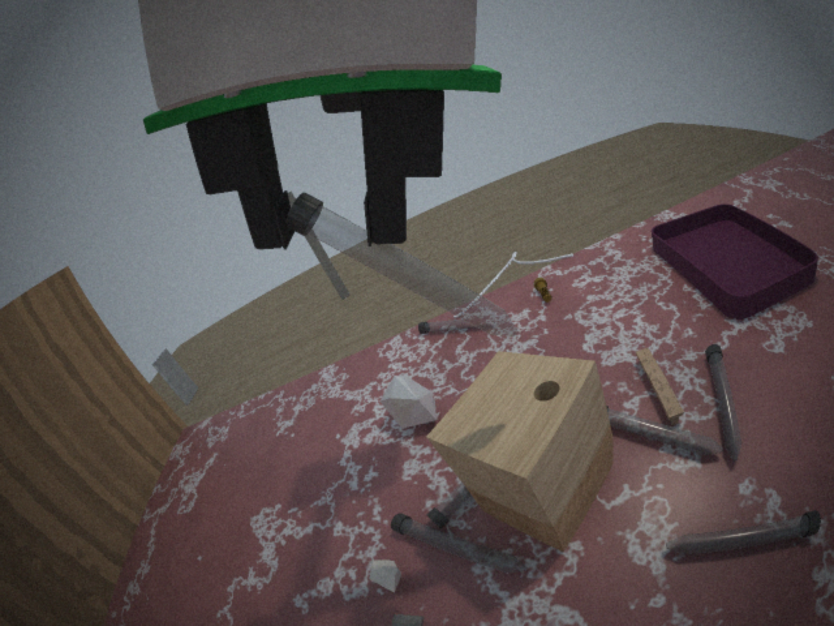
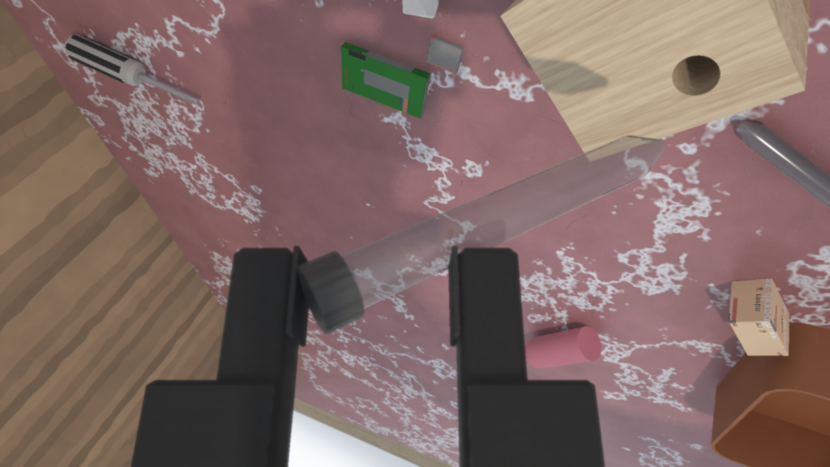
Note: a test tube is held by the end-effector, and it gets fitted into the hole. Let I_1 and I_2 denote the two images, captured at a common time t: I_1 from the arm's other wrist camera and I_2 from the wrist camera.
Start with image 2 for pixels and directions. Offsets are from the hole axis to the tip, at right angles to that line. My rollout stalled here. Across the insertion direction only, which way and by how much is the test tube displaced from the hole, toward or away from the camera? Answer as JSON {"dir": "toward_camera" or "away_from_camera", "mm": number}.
{"dir": "away_from_camera", "mm": 1.3}
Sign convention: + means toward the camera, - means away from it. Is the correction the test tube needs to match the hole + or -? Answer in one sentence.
The correction is +.
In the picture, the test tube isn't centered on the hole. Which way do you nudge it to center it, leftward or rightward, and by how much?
Rightward, 2.8 mm
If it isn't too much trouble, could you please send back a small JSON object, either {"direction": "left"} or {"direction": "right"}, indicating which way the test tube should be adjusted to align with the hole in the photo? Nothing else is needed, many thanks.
{"direction": "right"}
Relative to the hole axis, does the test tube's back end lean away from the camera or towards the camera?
Towards
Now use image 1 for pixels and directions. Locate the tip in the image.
(515, 333)
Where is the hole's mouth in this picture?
(546, 390)
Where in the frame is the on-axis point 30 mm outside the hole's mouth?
(526, 342)
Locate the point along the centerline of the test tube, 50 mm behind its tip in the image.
(408, 271)
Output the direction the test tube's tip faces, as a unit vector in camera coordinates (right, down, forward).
[0.86, 0.47, 0.20]
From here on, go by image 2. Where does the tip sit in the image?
(660, 144)
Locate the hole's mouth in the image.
(695, 75)
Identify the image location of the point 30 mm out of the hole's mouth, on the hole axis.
(678, 128)
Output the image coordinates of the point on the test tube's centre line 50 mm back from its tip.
(508, 212)
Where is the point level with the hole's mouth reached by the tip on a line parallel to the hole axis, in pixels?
(684, 78)
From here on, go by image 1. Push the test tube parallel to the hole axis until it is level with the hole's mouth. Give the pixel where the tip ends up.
(542, 395)
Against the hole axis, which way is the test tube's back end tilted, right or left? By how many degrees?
Left, 31 degrees
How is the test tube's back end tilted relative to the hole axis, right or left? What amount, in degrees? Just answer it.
Left, 31 degrees
